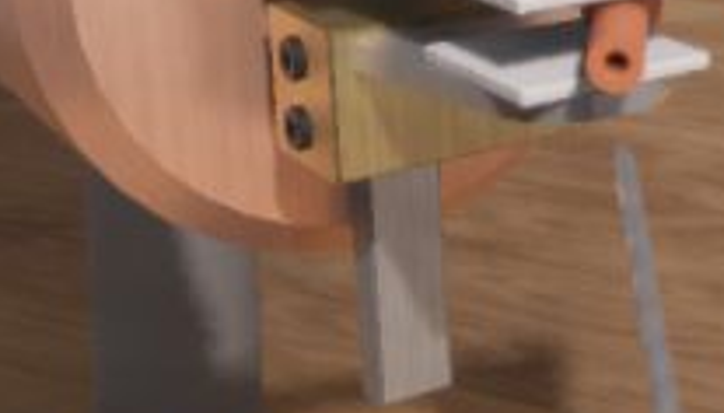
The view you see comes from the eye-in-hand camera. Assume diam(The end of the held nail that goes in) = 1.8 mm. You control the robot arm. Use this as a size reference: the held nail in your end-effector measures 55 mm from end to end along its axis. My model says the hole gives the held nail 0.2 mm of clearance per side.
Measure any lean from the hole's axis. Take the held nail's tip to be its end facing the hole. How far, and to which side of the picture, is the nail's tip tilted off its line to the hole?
10° to the left
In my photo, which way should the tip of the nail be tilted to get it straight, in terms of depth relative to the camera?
Away from the camera
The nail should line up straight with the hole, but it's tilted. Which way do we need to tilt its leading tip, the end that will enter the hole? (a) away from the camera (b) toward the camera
a
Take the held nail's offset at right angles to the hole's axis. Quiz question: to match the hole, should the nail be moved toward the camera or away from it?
Toward it
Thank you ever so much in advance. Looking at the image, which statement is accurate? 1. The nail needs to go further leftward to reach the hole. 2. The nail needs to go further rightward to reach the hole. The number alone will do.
1
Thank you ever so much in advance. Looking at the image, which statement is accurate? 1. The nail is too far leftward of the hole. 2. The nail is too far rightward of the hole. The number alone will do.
2
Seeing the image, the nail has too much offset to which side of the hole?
The right
